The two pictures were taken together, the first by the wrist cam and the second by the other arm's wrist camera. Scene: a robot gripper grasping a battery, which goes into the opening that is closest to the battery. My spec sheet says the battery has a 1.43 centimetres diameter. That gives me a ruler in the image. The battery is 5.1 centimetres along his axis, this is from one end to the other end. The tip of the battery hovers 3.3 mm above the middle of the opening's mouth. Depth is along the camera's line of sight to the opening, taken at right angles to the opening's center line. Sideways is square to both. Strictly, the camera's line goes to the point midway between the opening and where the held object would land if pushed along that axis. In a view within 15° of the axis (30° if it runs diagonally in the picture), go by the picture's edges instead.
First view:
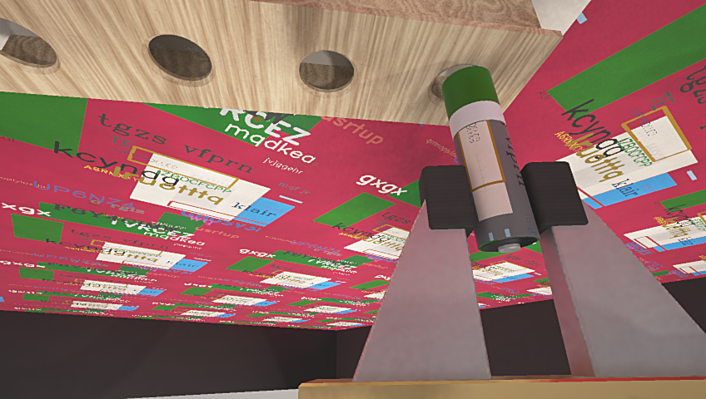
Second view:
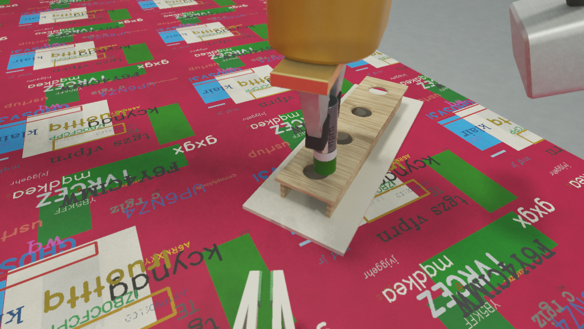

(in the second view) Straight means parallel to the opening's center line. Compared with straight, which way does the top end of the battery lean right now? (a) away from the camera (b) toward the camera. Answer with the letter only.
b
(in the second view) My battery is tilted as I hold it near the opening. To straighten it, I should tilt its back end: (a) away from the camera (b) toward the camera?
a
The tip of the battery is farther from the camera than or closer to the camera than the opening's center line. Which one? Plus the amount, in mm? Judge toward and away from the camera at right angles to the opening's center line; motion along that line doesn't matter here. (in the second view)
closer, 1.5 mm
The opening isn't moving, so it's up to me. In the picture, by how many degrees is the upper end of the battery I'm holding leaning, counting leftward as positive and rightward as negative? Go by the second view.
4.3°
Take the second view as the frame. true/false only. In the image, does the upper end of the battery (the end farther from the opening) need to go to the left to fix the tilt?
false
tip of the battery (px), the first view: (465,82)
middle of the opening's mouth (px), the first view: (458,88)
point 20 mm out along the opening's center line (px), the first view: (468,140)
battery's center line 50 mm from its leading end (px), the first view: (508,245)
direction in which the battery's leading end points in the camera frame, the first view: [-0.09, -0.92, 0.38]
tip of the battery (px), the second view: (324,168)
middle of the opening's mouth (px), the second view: (315,169)
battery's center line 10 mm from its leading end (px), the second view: (324,156)
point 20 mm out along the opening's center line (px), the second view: (317,144)
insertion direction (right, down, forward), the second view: [-0.01, 0.76, 0.65]
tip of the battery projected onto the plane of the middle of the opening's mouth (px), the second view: (324,171)
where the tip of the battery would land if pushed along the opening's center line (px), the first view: (463,74)
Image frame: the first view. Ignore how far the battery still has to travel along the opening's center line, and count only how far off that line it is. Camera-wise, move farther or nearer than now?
Farther
